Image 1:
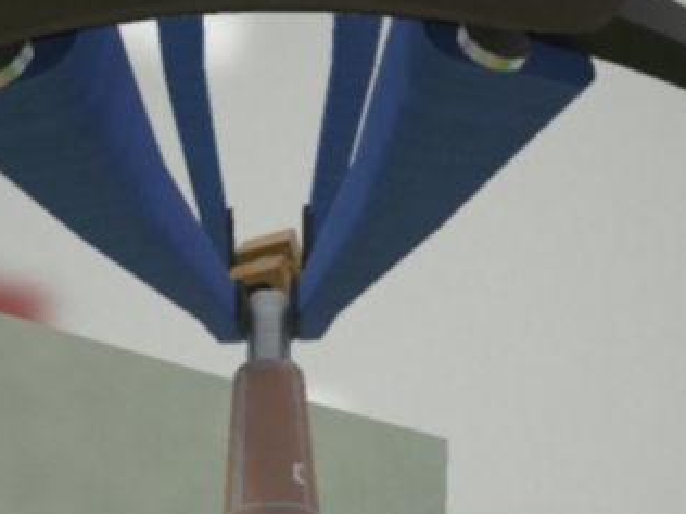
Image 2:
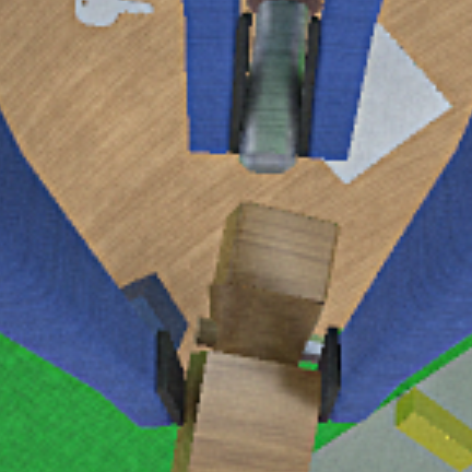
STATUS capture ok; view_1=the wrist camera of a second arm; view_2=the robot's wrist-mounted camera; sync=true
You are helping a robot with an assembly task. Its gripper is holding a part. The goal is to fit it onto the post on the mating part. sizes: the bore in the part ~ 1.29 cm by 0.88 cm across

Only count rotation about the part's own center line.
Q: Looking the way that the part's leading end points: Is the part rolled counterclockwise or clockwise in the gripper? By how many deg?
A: 14° clockwise
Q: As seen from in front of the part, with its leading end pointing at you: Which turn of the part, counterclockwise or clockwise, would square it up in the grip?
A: Clockwise
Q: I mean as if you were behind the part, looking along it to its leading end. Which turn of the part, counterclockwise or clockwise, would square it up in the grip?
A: Counterclockwise
